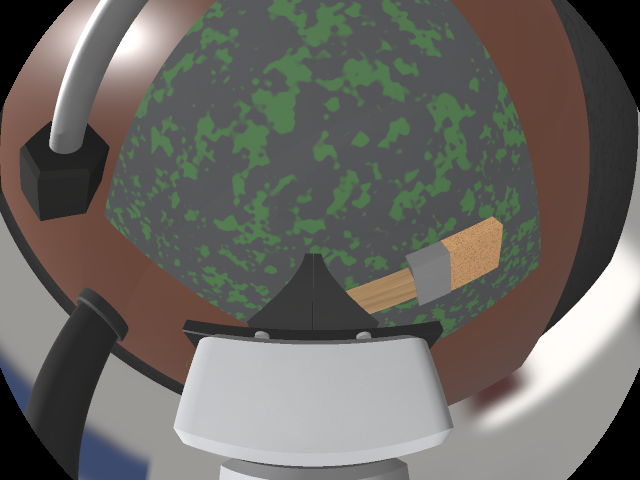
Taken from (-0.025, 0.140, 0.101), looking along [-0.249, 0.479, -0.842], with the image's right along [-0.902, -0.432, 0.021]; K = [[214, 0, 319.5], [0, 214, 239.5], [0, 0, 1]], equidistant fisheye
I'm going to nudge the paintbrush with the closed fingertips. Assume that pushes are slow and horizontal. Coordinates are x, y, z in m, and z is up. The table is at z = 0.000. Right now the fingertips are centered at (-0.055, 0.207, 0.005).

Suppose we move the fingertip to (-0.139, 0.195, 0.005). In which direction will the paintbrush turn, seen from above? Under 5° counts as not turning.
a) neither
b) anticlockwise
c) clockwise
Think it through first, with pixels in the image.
The push goes from (313, 257) to (428, 283).
In the image, it goes mostly right.
The center of mass is at (412, 282).
The push's line passes through the center of mass.
Pushing right, through the center of mass, slides it with almost no turn.
Answer: a

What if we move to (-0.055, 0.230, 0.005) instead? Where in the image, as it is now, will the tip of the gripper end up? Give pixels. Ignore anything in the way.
(297, 284)

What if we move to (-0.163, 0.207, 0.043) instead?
(457, 339)
